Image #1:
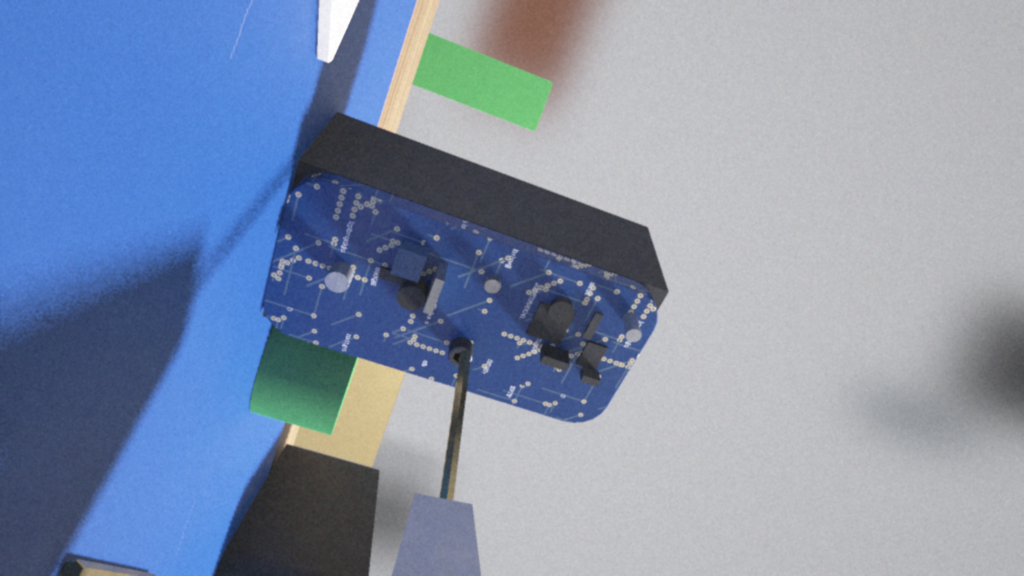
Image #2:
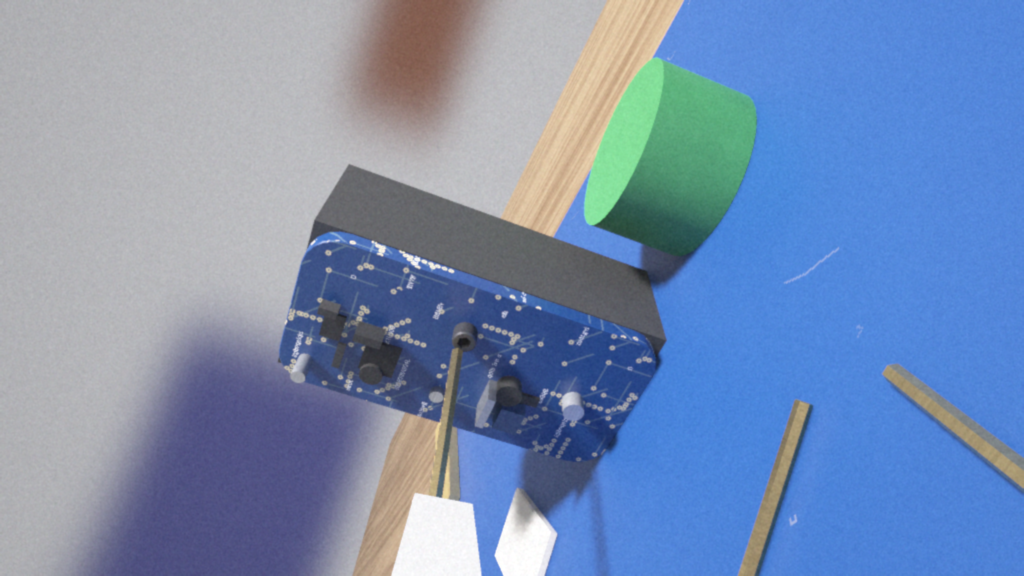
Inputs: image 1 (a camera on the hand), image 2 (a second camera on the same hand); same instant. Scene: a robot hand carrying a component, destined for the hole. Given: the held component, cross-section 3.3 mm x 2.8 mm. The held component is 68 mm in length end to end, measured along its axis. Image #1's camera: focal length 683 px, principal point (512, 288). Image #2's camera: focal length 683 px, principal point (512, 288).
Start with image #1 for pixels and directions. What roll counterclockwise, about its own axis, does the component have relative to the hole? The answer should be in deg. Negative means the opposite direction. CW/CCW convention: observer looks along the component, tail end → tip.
7
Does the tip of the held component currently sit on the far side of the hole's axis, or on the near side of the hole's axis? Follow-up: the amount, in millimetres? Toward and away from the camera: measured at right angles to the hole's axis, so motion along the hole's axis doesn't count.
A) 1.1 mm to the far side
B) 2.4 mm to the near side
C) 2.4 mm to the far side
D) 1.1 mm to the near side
B
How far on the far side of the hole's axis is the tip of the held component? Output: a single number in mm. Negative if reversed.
-2.4
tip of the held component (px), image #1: (465, 353)
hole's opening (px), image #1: (459, 357)
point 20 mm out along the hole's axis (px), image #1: (452, 407)
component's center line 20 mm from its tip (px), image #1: (459, 403)
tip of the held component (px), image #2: (457, 352)
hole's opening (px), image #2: (464, 342)
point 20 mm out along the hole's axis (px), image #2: (457, 391)
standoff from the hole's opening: 1.2 mm
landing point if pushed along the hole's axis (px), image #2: (457, 349)
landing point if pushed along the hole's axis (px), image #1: (466, 351)
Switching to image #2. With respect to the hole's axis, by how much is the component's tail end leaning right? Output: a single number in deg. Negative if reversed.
0
